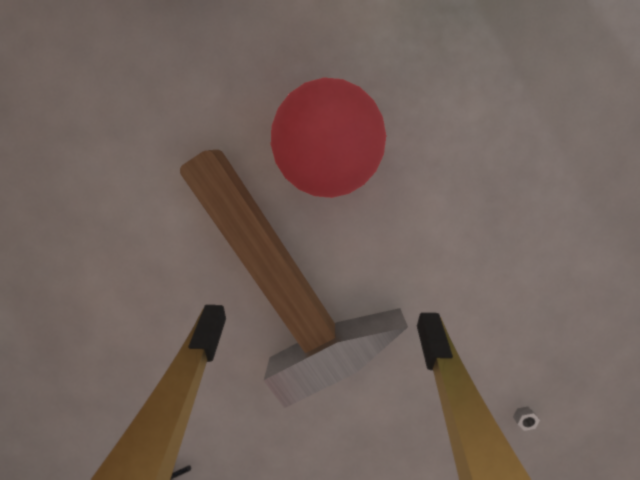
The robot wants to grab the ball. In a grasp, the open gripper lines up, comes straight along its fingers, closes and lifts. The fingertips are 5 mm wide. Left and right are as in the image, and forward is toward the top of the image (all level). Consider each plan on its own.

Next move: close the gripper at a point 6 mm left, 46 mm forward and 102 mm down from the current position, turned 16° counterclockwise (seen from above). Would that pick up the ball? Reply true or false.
false

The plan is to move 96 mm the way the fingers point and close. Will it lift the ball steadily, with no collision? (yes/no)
no
